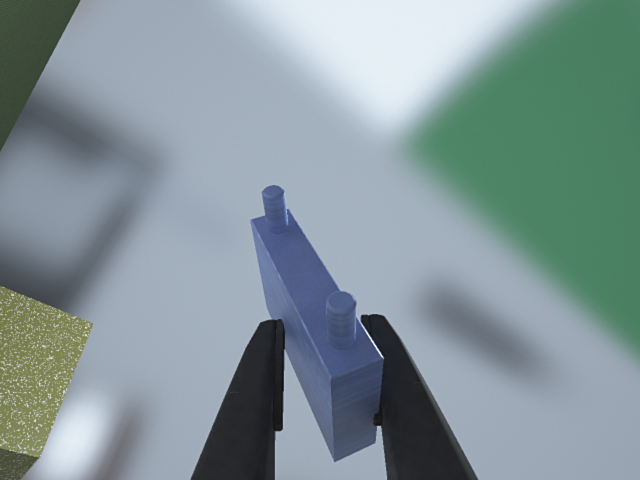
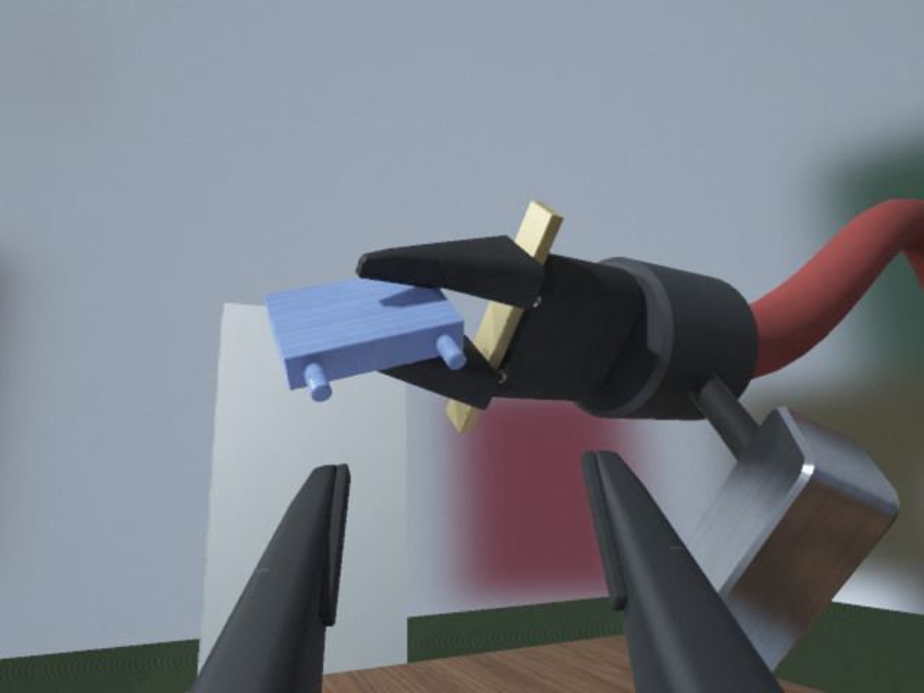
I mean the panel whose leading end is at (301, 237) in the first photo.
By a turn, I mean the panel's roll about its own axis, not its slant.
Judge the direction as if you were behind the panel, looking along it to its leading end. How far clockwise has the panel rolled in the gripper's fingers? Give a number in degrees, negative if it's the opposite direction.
21.1
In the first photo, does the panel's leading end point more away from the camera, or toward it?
toward
